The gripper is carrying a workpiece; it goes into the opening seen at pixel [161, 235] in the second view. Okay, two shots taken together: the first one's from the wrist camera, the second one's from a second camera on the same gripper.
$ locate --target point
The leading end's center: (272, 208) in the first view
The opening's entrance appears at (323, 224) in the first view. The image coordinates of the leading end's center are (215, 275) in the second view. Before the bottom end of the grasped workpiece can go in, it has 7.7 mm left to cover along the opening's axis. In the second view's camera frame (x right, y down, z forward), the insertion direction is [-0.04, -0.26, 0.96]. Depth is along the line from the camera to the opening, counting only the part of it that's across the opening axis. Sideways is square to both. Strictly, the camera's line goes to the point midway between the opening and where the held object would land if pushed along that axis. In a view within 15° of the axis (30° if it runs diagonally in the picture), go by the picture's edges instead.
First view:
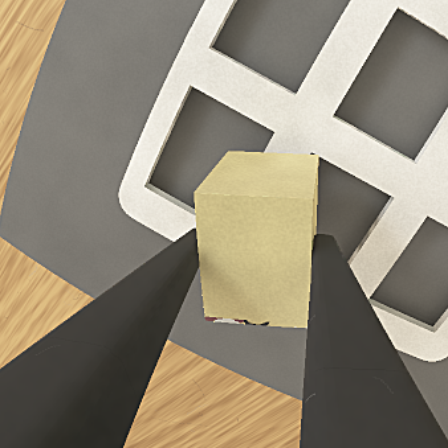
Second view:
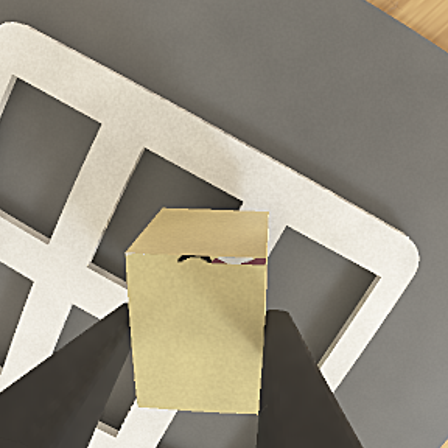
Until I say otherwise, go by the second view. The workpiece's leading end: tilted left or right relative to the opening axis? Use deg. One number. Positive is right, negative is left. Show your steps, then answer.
Leading end at (215, 275)
30 mm back along its center line: (200, 325)
If it were straight, that would be at (200, 325)
The difference has a component of 0.0 px right
At about 4.65 px/mm, that's 0.0 / 4.65 = 0.0 mm
Its rear end leans asin(0.0 / 30) = 0° that way
Answer: 0
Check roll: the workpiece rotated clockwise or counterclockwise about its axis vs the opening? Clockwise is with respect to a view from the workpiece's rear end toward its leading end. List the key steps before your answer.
Across its leading end, its midline runs from (164, 273) to (266, 277)
Matched to the opening, that would run from (169, 251) to (260, 299)
So it's rolled about 27° counterclockwise
Answer: Counterclockwise
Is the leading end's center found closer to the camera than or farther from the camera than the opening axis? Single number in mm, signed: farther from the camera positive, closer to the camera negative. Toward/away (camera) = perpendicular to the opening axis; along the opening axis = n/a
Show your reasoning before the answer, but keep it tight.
The second view: leading end at (215, 275), opening at (161, 235)
The first view: leading end at (272, 208), opening at (323, 224)
Let g be the gap along the axis, d the offset away from the second view's camera, and s the offset to the right in the second view
s ≈ 17.9 mm
In the second view it looks 0.4 mm out along the axis: 0.35 g + 0.92 d - 0.16 s = 0.4
In the first view it looks -4.0 mm out along the axis: 0.41 g - 0.83 d - 0.37 s = -4.0
Solving: g = 7.7 mm, d = 0.6 mm
Answer: +0.6
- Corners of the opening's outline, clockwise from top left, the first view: (311, 152), (394, 197), (334, 287), (256, 248)
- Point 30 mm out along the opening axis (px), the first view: (321, 268)
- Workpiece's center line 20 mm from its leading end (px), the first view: (263, 235)
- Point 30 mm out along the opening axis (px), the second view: (134, 273)
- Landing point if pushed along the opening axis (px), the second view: (217, 265)
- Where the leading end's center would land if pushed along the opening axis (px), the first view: (275, 199)
